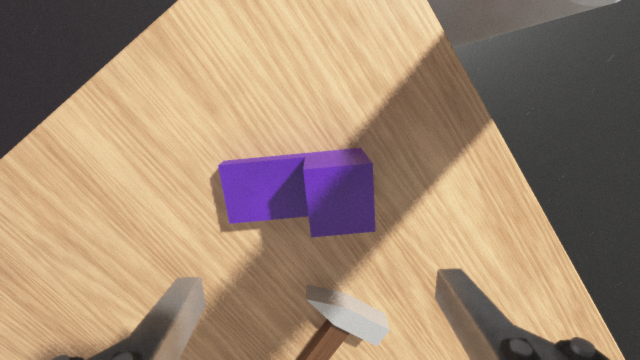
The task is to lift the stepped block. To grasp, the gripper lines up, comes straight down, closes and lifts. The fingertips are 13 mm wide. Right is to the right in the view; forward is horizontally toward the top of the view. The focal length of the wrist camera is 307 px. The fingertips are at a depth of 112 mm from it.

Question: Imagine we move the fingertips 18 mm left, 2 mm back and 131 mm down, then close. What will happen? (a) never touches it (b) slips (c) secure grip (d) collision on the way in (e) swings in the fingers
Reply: d
